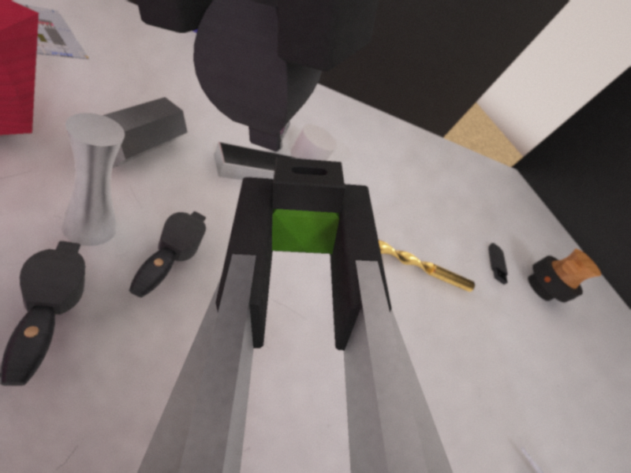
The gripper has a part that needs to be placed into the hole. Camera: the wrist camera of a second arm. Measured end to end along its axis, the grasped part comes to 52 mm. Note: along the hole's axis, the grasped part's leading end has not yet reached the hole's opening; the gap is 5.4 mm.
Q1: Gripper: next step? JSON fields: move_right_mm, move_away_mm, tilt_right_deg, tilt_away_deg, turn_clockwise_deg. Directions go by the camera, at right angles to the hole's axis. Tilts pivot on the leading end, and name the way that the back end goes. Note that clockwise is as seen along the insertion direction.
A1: {"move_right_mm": 10.1, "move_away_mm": -0.5, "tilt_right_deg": 0, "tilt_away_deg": 6, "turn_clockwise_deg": -23}
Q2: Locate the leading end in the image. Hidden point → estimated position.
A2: (264, 145)
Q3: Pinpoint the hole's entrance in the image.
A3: (309, 170)
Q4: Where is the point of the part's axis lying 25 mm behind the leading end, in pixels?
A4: (261, 13)
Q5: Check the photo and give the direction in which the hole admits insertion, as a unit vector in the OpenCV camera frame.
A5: [-0.11, 0.72, 0.69]
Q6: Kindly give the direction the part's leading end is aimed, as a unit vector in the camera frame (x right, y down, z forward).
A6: [-0.11, 0.64, 0.76]
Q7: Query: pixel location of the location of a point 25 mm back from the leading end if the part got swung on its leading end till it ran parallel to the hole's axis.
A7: (263, 8)
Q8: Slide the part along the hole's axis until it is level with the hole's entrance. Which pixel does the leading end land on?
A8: (264, 166)
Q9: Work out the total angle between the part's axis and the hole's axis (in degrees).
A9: 6.4°
